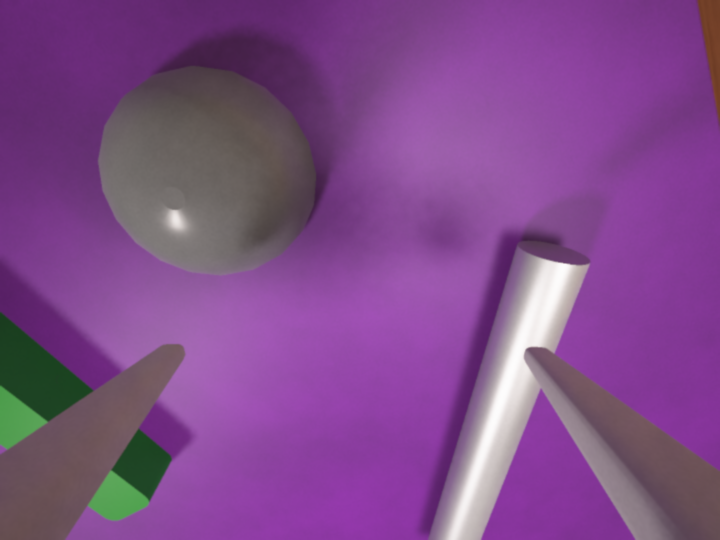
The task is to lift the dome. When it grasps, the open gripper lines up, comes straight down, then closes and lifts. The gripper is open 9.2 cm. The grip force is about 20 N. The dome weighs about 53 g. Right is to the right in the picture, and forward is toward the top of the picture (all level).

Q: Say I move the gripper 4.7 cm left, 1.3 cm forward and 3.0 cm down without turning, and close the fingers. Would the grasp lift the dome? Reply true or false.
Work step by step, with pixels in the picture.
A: Open fingertips: (74, 263) and (351, 266)
Their height above the table: 2.1 cm
Way in: clear.
The fingers overlap it by 0.6 cm from their tips.
They only catch its edge, so the first finger pushes it aside.
Answer: false

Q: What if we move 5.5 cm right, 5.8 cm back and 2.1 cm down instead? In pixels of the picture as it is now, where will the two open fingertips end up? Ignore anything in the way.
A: (380, 443) and (616, 444)

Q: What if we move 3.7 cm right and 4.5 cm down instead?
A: (333, 280) and (570, 282)
